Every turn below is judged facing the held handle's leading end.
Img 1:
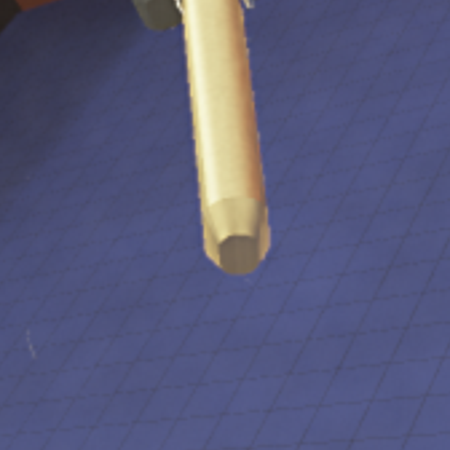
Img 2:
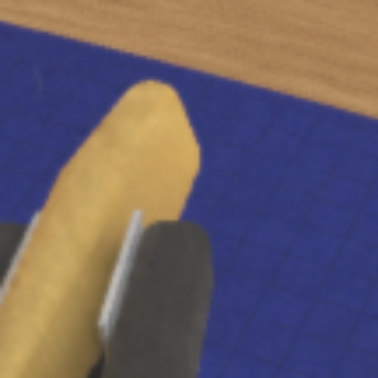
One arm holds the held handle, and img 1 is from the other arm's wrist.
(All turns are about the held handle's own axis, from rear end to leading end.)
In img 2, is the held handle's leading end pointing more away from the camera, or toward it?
Away
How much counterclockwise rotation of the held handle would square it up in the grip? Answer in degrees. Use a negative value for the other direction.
19
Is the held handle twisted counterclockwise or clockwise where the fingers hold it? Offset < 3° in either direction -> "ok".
Clockwise
